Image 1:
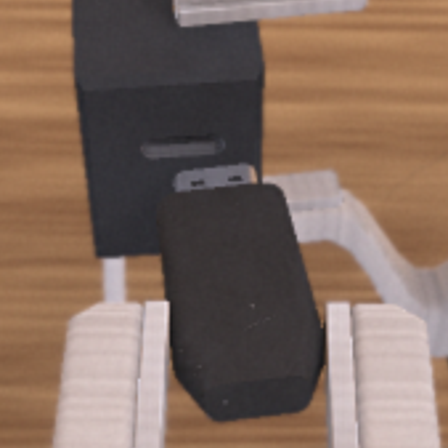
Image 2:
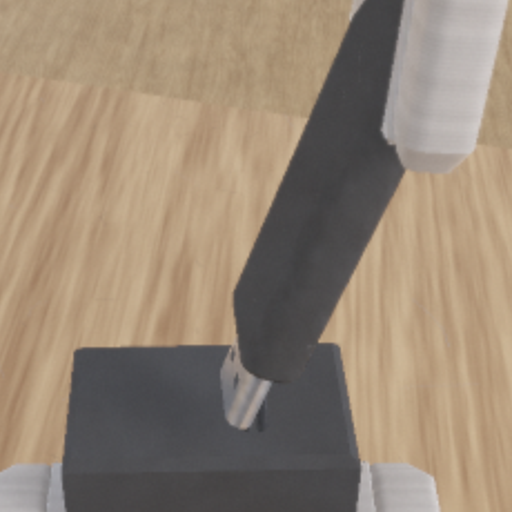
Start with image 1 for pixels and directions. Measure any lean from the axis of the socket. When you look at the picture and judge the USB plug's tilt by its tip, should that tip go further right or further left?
The tip should go further right.

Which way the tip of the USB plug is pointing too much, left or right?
It points too much to the left.

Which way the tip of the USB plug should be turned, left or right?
It should be turned to the right.

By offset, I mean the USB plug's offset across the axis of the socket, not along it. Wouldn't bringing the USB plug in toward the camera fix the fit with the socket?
Yes

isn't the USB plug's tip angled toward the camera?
no

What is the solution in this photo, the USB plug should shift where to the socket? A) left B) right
A

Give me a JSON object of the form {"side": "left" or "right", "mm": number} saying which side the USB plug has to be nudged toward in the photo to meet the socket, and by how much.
{"side": "left", "mm": 3}

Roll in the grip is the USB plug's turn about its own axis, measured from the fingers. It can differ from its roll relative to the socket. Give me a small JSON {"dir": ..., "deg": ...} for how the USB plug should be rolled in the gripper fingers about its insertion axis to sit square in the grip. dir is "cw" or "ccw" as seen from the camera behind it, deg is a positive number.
{"dir": "cw", "deg": 4}

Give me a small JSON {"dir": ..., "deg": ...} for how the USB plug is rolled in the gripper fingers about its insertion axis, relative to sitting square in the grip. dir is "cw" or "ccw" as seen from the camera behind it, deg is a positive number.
{"dir": "ccw", "deg": 4}

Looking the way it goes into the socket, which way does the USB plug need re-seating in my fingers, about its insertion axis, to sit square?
Clockwise
